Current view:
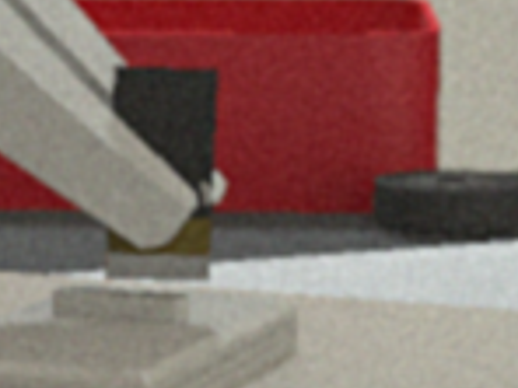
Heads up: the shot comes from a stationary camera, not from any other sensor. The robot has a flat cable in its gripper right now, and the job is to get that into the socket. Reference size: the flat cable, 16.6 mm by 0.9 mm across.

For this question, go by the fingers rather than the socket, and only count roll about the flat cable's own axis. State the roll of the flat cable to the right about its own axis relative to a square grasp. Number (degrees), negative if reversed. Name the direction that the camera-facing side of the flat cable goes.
29
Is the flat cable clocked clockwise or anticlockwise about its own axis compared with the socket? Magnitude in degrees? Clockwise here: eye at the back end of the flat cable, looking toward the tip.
Anticlockwise, 29 deg
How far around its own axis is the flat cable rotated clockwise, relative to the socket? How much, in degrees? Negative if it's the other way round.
-29
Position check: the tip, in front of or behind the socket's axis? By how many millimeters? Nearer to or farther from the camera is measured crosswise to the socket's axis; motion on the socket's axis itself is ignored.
Unclear from this view: probably between 7 mm in front and 6 mm behind. A closer look or another angle would help.
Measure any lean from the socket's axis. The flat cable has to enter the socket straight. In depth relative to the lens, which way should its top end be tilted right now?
Toward the lens
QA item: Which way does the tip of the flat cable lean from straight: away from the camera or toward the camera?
The tip leans 6° toward the camera.
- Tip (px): (157, 280)
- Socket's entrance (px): (120, 291)
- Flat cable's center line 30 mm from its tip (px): (165, 90)
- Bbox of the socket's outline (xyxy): [65, 286, 175, 297]
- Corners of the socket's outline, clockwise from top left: (65, 289), (71, 286), (175, 294), (170, 297)
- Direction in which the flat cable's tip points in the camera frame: [-0.04, 0.99, 0.09]
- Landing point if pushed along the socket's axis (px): (157, 294)
